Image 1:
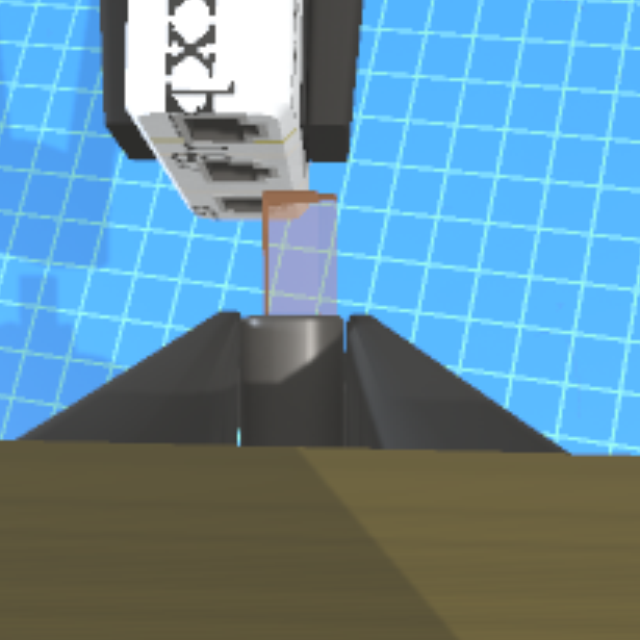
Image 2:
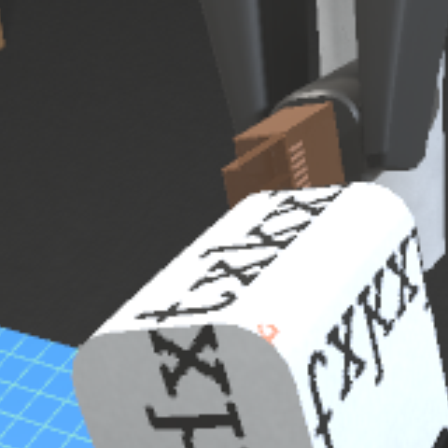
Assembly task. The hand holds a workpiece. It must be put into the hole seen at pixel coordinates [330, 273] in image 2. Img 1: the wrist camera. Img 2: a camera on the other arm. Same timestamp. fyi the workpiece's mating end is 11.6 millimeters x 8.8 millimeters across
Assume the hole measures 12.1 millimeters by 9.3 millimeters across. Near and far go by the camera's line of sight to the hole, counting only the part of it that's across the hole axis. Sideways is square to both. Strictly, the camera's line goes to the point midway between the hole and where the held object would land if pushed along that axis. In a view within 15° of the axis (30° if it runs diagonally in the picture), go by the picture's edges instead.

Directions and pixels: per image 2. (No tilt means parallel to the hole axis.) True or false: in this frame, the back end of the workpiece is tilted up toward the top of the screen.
False
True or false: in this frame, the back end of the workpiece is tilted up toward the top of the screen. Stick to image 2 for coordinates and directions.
False
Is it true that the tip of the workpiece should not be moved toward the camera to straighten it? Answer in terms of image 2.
Yes
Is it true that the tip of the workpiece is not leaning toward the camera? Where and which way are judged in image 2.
No
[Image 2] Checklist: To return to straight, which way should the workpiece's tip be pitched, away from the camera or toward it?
The tip should be pitched 3° away from the camera.
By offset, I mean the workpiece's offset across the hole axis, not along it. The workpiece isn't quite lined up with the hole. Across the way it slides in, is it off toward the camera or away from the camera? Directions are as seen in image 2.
away
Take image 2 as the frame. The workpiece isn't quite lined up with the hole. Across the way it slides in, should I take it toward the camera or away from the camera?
toward
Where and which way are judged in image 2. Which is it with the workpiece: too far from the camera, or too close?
Too far from the camera, 4.7 mm.
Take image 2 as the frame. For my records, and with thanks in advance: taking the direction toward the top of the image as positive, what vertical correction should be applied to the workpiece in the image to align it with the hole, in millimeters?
-11.9 mm
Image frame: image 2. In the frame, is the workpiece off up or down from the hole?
up
